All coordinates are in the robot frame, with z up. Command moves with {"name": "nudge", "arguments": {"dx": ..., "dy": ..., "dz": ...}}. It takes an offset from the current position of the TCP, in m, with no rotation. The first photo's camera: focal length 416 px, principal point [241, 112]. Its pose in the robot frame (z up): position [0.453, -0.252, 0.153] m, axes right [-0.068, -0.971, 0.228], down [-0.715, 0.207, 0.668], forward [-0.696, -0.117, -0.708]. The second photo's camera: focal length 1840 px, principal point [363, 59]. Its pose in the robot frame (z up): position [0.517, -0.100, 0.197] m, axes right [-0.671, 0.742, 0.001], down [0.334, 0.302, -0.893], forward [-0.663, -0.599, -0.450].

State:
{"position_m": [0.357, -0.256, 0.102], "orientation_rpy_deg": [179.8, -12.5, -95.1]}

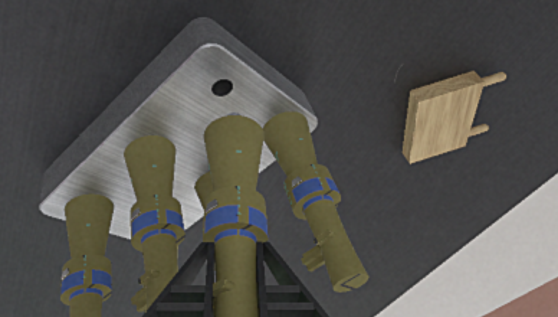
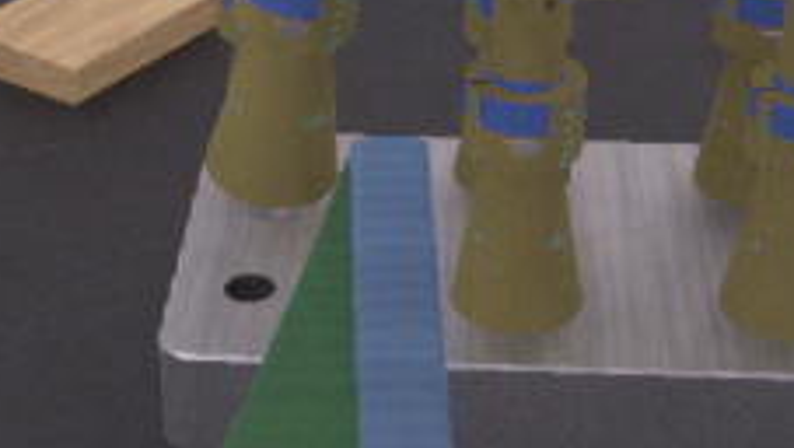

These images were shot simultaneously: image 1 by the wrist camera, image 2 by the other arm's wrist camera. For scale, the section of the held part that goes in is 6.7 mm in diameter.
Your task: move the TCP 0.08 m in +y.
{"name": "nudge", "arguments": {"dx": 0.000, "dy": 0.080, "dz": 0.000}}
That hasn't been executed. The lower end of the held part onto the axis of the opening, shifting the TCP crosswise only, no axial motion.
{"name": "nudge", "arguments": {"dx": 0.005, "dy": 0.001, "dz": 0.000}}
